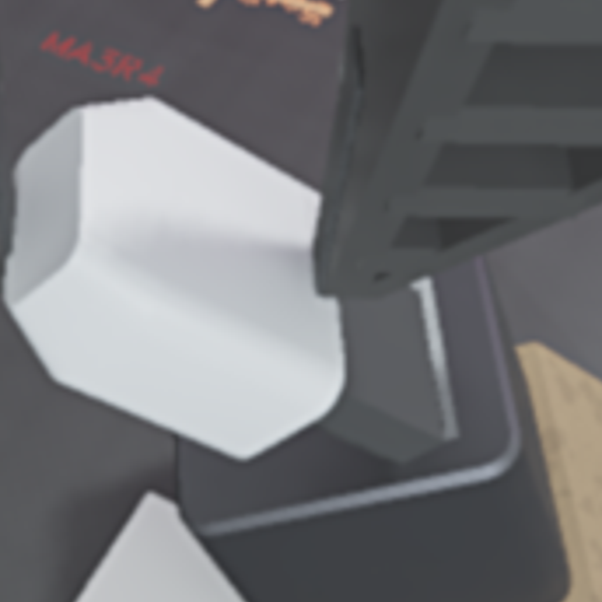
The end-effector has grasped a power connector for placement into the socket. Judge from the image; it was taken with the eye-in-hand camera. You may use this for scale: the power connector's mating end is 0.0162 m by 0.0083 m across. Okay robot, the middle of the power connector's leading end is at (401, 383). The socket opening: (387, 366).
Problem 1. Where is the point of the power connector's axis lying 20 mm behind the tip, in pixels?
(242, 304)

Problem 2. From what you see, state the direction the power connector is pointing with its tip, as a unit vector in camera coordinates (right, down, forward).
[0.77, 0.39, 0.51]

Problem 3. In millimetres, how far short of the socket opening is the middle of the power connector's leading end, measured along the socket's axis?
4.0 mm

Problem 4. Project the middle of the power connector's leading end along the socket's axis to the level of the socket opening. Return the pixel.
(411, 406)

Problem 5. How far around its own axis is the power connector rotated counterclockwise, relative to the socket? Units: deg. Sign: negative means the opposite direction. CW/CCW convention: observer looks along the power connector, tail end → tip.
-1.4

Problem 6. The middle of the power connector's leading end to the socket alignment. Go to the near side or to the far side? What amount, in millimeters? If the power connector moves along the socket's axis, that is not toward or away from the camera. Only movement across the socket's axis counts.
5.4 mm to the far side

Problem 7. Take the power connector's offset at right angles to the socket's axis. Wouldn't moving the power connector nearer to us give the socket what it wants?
No
